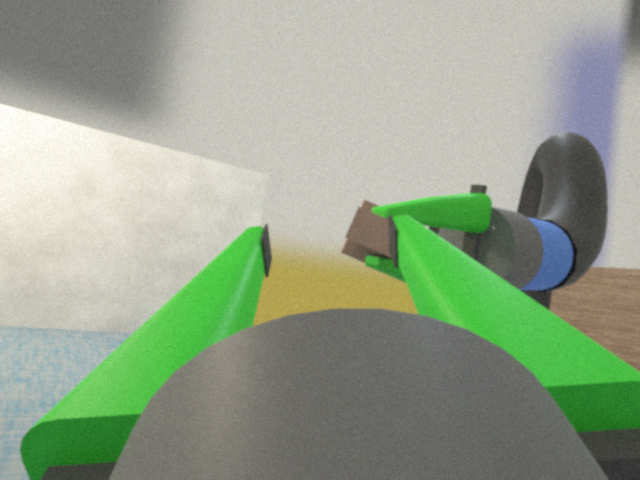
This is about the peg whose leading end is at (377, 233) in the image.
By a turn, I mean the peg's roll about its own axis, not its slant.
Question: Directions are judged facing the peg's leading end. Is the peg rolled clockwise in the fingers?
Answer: Yes
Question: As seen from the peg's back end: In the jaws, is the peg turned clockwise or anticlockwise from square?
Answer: Anticlockwise
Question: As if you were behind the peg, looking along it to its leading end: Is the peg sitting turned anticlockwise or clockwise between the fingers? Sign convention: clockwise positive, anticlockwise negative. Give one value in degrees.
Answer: -16
